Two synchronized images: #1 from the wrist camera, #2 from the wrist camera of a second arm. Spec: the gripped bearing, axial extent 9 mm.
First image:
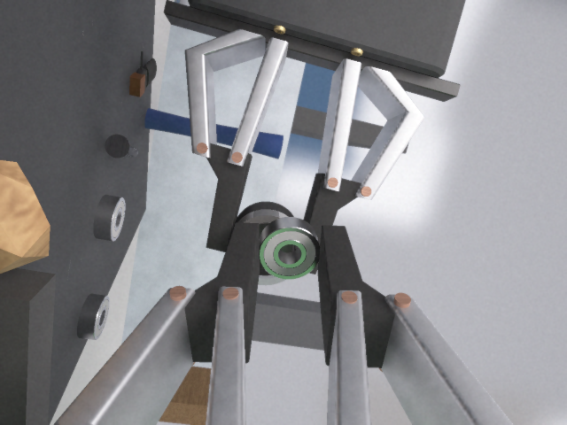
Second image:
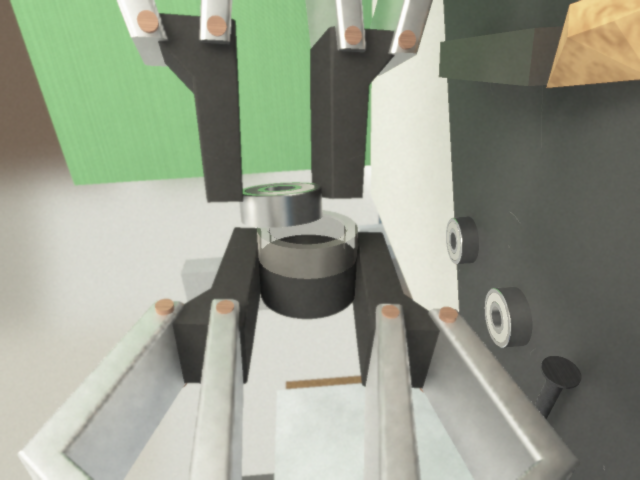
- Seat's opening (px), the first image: x=266, y=251
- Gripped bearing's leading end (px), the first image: x=288, y=243
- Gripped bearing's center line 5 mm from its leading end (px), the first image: x=289, y=249
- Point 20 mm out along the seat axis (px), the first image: x=266, y=270
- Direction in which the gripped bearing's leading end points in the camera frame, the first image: [-0.05, -0.43, 0.90]
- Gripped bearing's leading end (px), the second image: x=282, y=217
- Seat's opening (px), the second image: x=307, y=227
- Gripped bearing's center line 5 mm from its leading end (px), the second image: x=280, y=200
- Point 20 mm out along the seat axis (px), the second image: x=307, y=165
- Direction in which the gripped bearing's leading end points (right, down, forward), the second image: [0.05, 0.96, 0.27]
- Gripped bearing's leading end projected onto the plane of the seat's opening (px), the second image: x=283, y=237
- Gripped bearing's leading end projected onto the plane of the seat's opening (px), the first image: x=287, y=237
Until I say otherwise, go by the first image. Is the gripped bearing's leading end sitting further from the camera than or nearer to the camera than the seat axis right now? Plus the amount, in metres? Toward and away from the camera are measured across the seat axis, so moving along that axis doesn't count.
0.0053 m nearer
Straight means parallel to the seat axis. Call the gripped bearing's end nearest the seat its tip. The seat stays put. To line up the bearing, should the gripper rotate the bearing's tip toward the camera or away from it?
Rotate the tip 10° away from the camera.
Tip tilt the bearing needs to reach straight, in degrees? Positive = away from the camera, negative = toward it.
+10°
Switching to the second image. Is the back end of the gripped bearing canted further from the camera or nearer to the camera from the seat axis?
Further
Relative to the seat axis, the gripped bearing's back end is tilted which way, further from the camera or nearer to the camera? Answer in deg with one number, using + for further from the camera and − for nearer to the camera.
10
